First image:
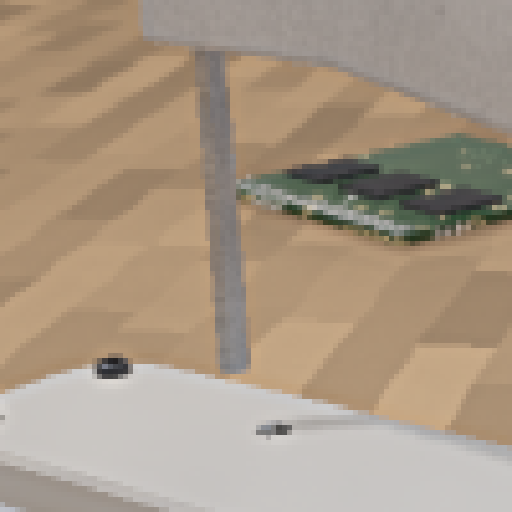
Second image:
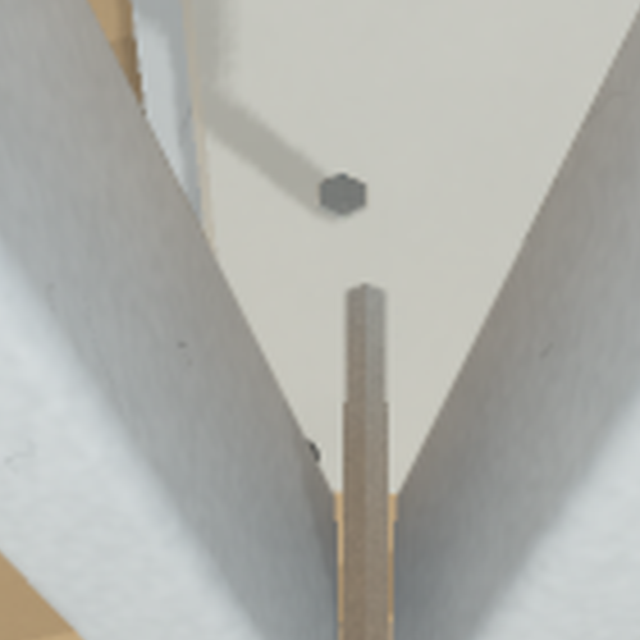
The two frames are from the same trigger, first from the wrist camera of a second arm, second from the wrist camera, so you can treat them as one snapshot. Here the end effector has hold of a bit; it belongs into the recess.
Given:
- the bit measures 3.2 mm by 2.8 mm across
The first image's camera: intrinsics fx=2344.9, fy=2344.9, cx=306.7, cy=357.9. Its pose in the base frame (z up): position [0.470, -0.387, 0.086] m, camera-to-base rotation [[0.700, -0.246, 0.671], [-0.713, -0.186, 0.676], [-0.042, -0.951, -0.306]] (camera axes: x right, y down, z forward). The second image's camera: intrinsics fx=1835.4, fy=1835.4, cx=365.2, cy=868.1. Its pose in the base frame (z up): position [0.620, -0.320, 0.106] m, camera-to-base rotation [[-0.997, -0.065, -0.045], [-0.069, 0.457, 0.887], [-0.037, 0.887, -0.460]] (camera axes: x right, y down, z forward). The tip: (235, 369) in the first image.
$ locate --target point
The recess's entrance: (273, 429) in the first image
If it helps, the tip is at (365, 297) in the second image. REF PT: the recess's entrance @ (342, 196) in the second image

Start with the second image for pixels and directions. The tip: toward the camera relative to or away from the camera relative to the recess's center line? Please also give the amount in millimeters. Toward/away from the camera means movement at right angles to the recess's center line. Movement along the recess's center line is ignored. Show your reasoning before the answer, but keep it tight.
The second image: tip at (365, 297), recess at (342, 196)
The first image: tip at (235, 369), recess at (273, 429)
Let g be the gap along the axis, d the offset away from the second image's camera, and s the offset to the right in the second image
s ≈ 1.9 mm
In the second image it looks 6.2 mm out along the axis: 0.68 g + 0.74 d - 0.01 s = 6.2
In the first image it looks 6.0 mm out along the axis: 0.94 g + 0.24 d - 0.24 s = 6.0
Solving: g = 6.2 mm, d = 2.7 mm
Answer: away, 2.7 mm

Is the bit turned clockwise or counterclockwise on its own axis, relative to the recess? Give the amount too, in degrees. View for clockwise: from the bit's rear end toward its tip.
Hard to tell from this view: probably between 23 degrees clockwise and 6 degrees counterclockwise. A closer look or another angle would help.

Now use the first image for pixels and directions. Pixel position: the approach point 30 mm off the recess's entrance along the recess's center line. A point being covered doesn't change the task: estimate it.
(258, 126)

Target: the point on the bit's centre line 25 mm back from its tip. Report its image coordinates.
(214, 117)

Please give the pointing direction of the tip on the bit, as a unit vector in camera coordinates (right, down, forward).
[0.07, 0.94, 0.33]

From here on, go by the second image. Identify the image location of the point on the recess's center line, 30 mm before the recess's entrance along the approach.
(320, 560)

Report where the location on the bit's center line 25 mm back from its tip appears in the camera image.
(365, 606)

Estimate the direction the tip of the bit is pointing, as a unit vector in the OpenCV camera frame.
[0.00, -0.89, 0.46]

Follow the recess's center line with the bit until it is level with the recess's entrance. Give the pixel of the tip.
(369, 231)

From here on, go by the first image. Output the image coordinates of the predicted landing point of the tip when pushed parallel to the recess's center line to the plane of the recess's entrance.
(238, 429)

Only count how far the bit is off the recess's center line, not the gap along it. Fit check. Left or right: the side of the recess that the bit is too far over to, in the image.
Left

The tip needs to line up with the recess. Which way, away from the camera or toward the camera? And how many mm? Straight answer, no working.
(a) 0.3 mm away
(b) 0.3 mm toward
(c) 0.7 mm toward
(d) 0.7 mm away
c

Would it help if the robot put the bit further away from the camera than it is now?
No
